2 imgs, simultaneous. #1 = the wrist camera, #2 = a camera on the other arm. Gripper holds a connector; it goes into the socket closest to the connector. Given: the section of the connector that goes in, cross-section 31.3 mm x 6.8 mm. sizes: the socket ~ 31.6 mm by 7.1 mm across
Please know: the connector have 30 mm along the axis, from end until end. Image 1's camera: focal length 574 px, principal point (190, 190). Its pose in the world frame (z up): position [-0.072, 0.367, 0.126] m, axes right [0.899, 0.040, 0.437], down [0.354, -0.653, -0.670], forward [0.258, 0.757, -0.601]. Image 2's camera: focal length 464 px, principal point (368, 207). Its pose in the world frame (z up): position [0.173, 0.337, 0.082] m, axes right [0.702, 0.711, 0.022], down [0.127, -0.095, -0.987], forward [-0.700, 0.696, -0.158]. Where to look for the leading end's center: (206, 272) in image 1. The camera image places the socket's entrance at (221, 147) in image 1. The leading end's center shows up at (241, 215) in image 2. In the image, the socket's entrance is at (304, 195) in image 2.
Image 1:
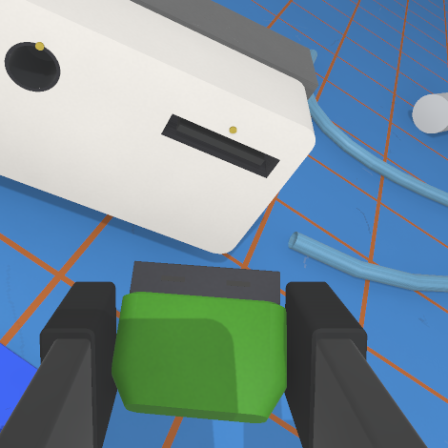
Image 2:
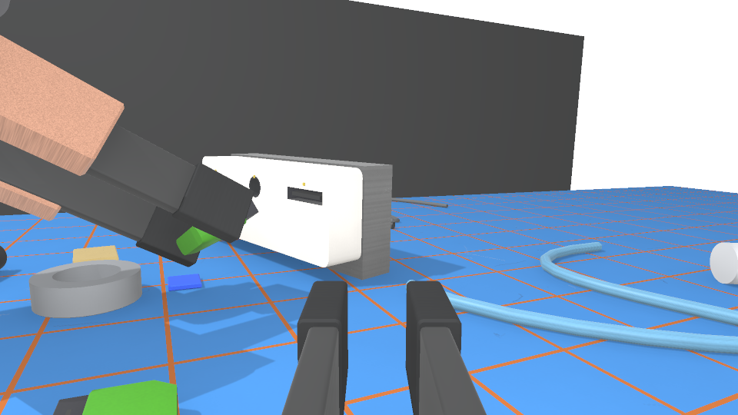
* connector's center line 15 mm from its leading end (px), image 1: (201, 339)
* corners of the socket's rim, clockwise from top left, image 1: (172, 113), (280, 160), (266, 178), (160, 134)
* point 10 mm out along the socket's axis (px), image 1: (221, 171)
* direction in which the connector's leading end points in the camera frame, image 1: [0.09, -0.85, 0.53]
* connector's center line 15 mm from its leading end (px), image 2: (216, 228)
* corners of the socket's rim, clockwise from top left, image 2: (287, 186), (322, 192), (322, 205), (287, 198)
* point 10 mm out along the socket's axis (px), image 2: (288, 197)
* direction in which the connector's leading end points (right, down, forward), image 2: [0.63, -0.39, 0.68]
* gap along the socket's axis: 37.8 mm
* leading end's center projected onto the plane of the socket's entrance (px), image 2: (304, 207)
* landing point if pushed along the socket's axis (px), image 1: (209, 165)
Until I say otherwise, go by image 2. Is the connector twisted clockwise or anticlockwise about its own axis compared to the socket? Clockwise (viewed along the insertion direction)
anticlockwise
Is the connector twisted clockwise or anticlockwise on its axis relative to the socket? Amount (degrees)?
anticlockwise, 26.0 degrees
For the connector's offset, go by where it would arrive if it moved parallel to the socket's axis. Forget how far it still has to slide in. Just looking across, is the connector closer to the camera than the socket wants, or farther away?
farther away
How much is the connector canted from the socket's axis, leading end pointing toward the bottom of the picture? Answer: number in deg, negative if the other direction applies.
-17.5
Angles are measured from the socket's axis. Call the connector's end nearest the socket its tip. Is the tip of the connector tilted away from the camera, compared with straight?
Yes
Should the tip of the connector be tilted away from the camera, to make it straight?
No
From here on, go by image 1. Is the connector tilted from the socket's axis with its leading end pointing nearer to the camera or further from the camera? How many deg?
nearer, 17.3 degrees
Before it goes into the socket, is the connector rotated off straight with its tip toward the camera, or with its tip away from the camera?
It's rotated with its tip toward the camera.
